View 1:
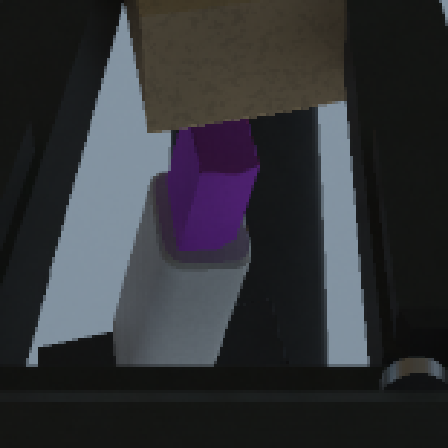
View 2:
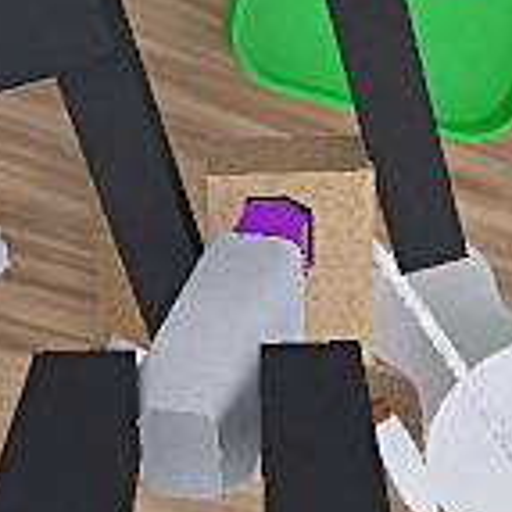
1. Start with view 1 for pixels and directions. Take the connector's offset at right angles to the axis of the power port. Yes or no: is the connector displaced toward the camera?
Yes

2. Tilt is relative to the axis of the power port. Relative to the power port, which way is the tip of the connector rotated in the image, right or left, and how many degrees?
Right, 14 degrees

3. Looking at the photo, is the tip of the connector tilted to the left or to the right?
To the right.

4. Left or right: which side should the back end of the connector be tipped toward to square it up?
Right

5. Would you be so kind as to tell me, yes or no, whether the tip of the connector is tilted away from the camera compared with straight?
No

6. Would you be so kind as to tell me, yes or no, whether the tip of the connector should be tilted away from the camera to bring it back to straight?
Yes

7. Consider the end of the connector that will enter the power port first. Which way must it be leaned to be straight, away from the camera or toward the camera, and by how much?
Away from the camera, 2°
